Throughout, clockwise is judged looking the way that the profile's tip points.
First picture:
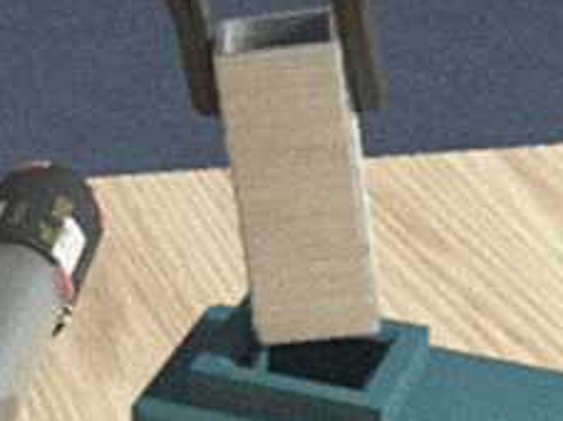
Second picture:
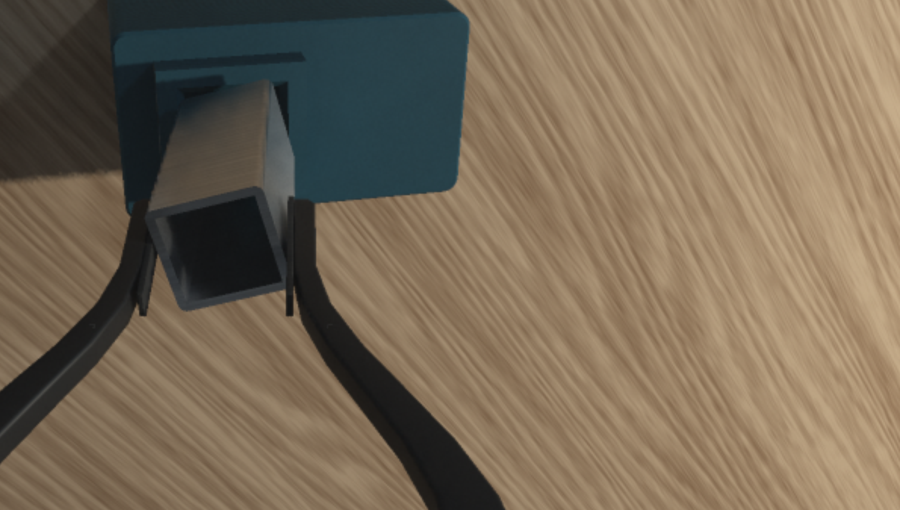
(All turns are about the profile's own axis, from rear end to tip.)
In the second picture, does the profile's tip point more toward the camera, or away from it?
away
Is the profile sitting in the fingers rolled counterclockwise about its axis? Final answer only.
yes
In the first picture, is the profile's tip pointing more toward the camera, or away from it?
away
